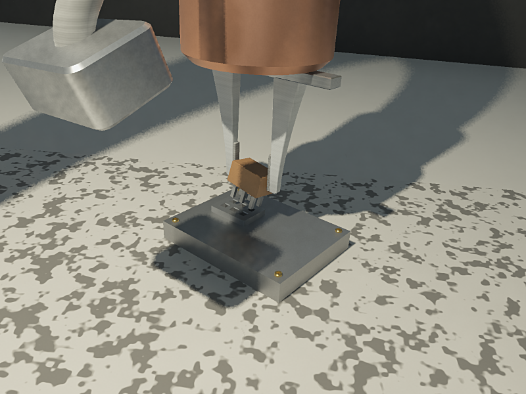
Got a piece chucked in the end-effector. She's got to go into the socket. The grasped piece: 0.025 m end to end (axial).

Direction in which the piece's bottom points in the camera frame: [-0.27, 0.87, 0.42]

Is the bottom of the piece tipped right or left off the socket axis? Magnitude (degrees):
Left, 13 degrees
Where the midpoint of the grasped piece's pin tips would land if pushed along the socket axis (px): (245, 207)
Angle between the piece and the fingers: 13 degrees
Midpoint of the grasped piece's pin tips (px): (245, 201)
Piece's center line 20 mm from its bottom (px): (253, 173)

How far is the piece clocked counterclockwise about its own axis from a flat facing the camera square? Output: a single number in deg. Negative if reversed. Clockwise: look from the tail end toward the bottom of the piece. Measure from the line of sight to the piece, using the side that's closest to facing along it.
-34
